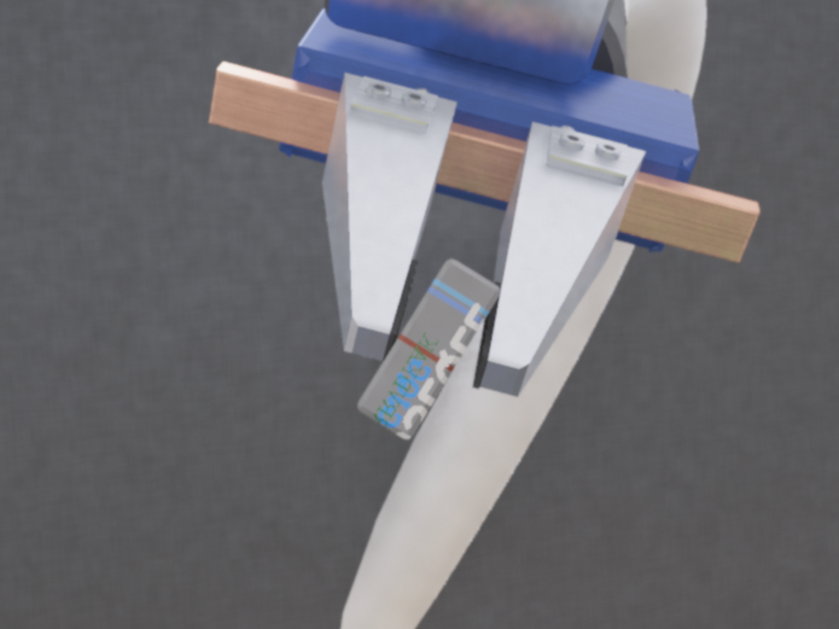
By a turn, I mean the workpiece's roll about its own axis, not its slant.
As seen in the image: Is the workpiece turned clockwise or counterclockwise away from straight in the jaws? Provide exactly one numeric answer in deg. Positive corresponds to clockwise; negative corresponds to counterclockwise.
+17
